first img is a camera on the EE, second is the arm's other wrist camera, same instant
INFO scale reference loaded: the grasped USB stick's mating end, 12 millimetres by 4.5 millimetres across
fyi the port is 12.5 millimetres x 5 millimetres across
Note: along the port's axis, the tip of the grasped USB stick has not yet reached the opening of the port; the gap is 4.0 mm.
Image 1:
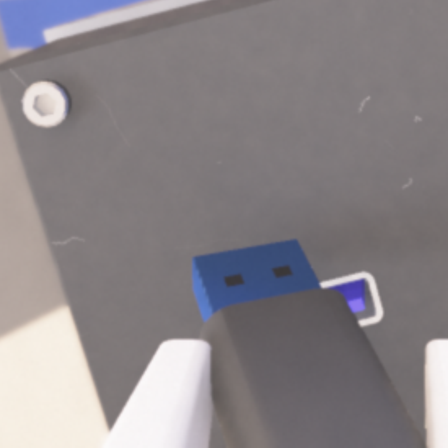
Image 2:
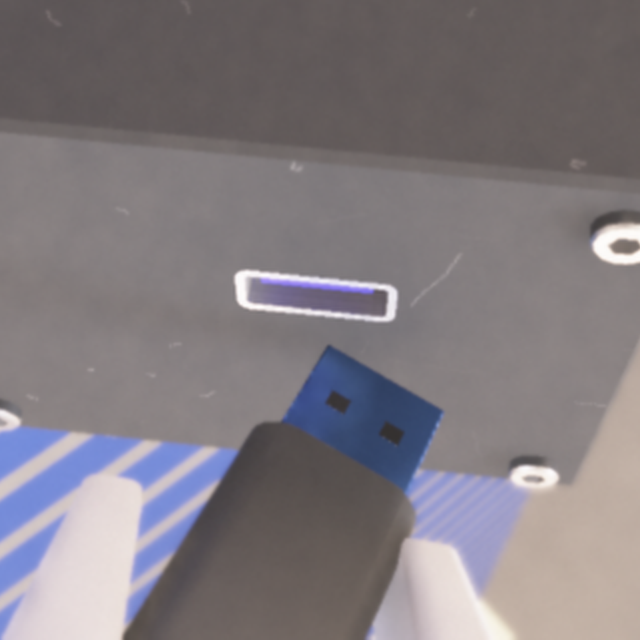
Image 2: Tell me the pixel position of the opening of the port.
(316, 296)
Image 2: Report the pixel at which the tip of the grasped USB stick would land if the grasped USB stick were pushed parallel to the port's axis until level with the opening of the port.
(382, 351)
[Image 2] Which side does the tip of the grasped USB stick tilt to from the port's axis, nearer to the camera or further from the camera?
Further
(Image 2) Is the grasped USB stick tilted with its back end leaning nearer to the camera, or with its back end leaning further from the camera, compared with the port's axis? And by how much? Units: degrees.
Nearer, 20.3°
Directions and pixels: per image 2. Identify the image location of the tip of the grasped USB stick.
(378, 390)
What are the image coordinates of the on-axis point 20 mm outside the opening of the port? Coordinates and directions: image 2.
(286, 522)
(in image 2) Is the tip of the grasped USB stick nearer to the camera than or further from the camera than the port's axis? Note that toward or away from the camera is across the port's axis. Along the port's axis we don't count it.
Further
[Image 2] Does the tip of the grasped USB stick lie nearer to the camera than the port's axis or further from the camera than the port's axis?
Further
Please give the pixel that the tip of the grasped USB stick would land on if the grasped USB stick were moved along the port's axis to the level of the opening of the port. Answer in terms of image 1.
(250, 250)
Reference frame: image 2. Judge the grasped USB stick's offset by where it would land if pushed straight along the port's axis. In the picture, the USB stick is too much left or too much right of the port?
Too much right
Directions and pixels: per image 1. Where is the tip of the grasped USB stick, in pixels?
(245, 263)
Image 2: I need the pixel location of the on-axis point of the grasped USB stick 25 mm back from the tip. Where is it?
(263, 607)
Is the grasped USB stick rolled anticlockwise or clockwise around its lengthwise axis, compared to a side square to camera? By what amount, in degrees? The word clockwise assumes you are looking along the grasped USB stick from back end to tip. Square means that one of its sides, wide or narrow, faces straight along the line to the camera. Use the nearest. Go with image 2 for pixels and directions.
Clockwise, 1.6°
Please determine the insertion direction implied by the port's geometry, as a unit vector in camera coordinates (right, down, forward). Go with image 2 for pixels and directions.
[0.10, -0.80, 0.58]
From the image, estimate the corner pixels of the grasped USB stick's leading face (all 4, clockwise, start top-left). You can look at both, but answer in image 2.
(328, 342), (446, 409), (427, 438), (312, 372)
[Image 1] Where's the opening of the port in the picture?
(321, 309)
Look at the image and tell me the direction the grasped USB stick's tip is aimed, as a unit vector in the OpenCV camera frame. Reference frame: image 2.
[0.37, -0.50, 0.79]
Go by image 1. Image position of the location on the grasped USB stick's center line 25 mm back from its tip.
(312, 420)
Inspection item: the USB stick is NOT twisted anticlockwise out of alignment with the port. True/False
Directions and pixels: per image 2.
True
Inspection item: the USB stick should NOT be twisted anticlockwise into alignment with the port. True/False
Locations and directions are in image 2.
False
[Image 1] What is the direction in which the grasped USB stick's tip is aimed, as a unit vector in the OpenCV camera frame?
[-0.36, -0.39, 0.85]
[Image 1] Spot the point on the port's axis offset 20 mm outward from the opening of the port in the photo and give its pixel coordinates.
(309, 392)
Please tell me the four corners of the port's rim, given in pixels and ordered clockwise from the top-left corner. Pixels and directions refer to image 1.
(263, 302), (367, 276), (378, 316), (275, 341)
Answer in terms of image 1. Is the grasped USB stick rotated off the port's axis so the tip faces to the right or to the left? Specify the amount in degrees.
Left, 24.2°
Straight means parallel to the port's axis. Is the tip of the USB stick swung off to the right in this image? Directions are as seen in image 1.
No.
